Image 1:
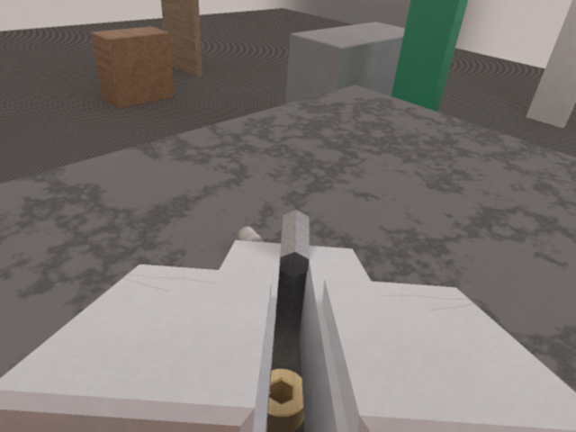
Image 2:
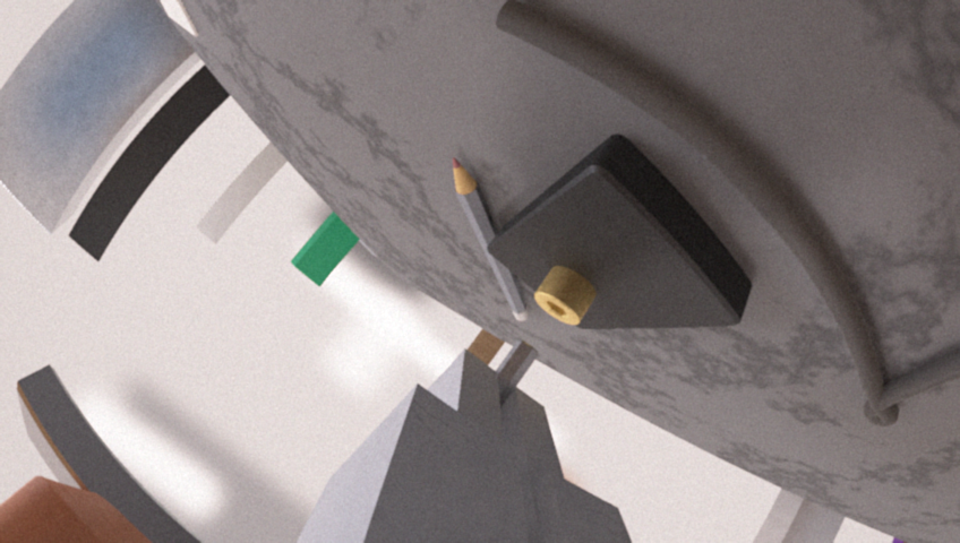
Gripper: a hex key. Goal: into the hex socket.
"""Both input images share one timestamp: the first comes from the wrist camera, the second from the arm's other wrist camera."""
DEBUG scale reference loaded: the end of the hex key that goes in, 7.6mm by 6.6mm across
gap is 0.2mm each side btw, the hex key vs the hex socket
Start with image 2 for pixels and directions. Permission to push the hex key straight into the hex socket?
Not yet. Move the hex key 1 mm right and 2 mm to the near side. Then slide it straight in.

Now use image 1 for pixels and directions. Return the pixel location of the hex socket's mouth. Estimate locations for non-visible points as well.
[281, 390]

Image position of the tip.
[284, 356]

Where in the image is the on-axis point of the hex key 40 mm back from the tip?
[295, 245]

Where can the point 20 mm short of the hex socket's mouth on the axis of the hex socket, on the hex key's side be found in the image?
[285, 346]

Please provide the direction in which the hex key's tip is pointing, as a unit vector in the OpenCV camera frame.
[-0.07, 0.83, 0.56]

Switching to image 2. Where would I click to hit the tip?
[528, 346]

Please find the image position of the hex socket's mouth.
[555, 309]

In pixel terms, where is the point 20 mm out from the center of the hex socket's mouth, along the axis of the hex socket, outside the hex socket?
[517, 366]

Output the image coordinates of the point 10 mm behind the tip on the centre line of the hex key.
[508, 374]

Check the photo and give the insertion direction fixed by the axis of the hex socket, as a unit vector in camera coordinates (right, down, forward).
[0.59, -0.76, 0.26]

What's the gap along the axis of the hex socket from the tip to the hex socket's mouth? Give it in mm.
13 mm

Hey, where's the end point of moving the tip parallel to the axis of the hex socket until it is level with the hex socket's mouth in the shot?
[553, 310]

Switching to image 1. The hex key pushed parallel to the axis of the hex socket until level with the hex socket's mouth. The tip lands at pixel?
[281, 385]
